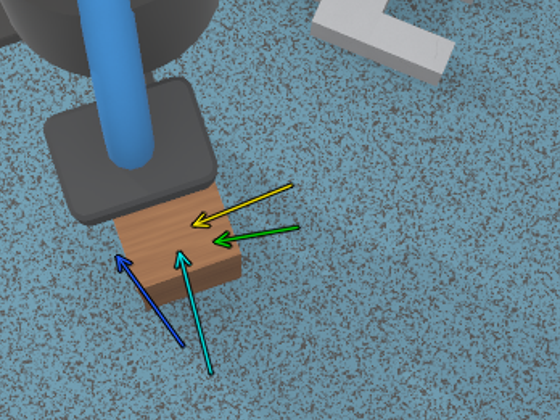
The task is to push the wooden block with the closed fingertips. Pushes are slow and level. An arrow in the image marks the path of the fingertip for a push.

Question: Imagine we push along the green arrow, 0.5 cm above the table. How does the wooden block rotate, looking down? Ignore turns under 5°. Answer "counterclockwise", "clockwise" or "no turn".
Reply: no turn
